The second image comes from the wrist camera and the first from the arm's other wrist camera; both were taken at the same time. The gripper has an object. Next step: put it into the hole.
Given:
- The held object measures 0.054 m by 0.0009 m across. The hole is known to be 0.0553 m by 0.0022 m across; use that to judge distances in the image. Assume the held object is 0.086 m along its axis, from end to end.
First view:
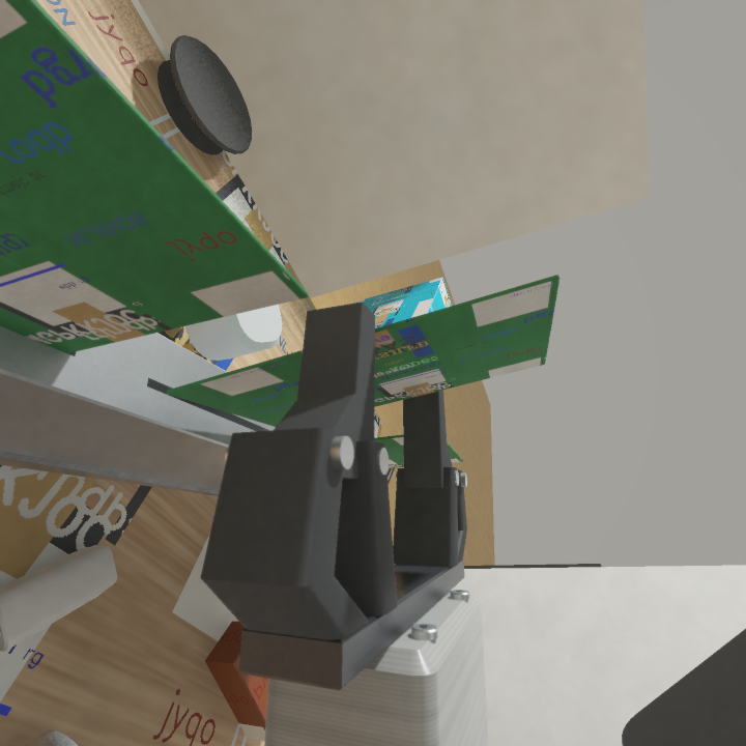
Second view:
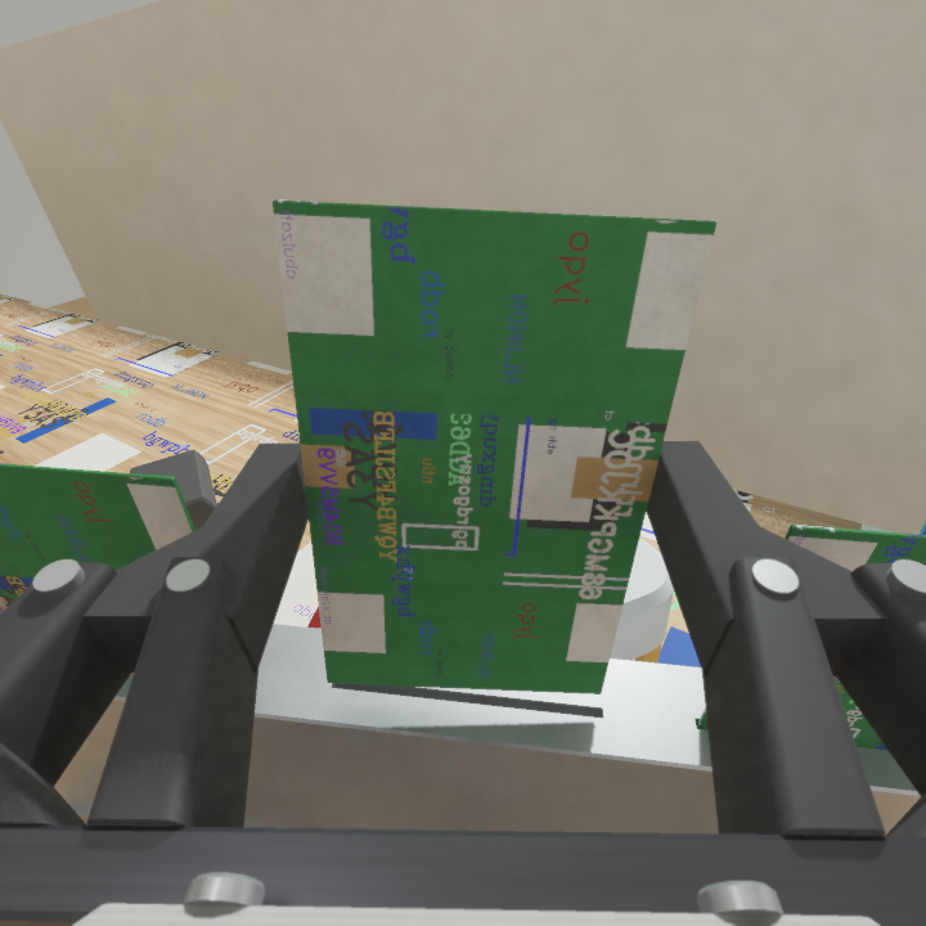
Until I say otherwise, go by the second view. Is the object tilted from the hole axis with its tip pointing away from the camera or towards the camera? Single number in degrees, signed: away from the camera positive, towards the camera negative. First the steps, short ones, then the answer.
Tip at x=464, y=687
50 mm back along its center line: x=478, y=467
If it were straight, that would be at x=466, y=488
The difference has a component of 22.9 px away from the camera
At about 4.03 px/mm, that's 22.9 / 4.03 = 5.7 mm
Its back end leans asin(5.7 / 50) = 7° that way, so its tip points towards the camera
So: -7

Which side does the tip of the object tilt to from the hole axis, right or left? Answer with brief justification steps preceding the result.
Tip at x=464, y=687
50 mm back along its center line: x=478, y=467
If it were straight, that would be at x=466, y=488
The difference has a component of 12.7 px right
At about 6.7 px/mm, that's 12.7 / 6.7 = 1.9 mm
Its back end leans asin(1.9 / 50) = 2° that way, so its tip points left
So: left

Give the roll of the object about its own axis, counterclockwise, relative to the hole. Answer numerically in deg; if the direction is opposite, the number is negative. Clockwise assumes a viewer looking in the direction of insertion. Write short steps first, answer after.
Across its tip, its midline runs from x=334, y=682 to x=593, y=692
Matched to the hole, that would run from x=338, y=671 to x=595, y=704
So it's rolled about 6° counterclockwise
So: +6
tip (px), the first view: x=236, y=413
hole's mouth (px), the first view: x=224, y=414
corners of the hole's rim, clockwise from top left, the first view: x=149, y=377, x=275, y=433, x=275, y=439, x=147, y=386
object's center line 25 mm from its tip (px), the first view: x=316, y=392
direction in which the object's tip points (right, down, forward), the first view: [-0.94, 0.25, 0.24]
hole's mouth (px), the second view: x=464, y=697
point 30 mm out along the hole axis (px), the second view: x=465, y=598
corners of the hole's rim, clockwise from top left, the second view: x=335, y=678, x=601, y=707, x=602, y=718, x=331, y=687
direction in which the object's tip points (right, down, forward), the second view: [-0.04, 0.87, 0.48]
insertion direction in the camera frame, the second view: [0.00, 0.81, 0.58]
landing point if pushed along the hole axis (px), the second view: x=464, y=699
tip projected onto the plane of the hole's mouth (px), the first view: x=223, y=415
